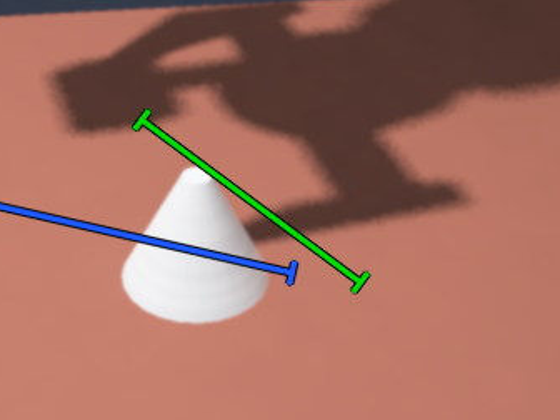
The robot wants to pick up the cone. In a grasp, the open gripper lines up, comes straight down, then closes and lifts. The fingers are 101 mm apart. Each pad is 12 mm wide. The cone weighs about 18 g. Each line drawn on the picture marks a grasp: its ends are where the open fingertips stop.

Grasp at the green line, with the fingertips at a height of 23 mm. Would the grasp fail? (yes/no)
yes
